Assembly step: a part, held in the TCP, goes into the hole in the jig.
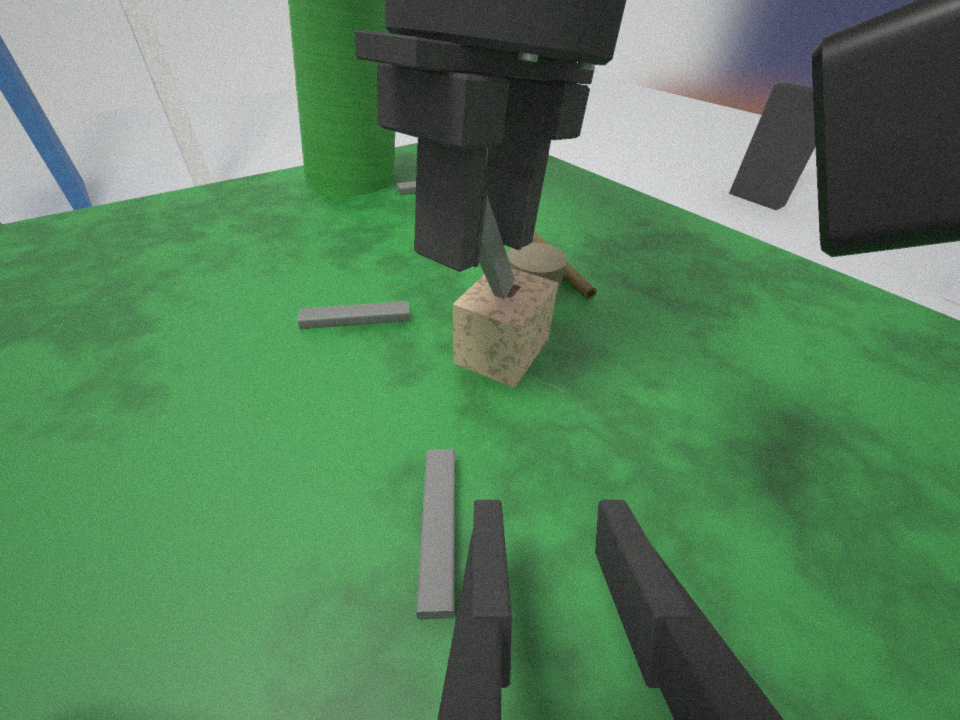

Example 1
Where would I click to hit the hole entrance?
[509, 290]
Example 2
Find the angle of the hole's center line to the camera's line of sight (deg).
57°
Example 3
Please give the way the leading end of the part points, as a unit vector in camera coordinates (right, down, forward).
[0.24, 0.33, 0.91]
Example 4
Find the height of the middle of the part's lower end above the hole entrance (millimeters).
4.4 mm
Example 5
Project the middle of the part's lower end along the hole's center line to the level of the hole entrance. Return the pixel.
[503, 294]
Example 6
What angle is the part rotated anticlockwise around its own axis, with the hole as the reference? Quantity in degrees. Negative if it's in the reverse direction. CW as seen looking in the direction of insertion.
0
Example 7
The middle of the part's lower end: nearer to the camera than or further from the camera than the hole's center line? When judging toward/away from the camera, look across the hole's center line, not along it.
nearer
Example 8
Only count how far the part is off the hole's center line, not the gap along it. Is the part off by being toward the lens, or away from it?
Toward the lens, 4.2 mm.
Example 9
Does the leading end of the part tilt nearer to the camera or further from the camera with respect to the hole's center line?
further
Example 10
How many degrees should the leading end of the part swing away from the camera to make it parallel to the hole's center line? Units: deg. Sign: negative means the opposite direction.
-29
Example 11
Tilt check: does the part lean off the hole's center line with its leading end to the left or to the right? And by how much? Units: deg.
right, 13°
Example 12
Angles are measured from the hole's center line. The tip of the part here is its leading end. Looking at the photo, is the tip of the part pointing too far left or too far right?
It's pointing too far right.
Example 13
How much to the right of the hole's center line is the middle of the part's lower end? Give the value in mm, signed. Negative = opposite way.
-2.8
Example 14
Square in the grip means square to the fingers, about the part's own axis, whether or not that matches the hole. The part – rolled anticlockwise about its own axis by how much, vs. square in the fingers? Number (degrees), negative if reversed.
+12
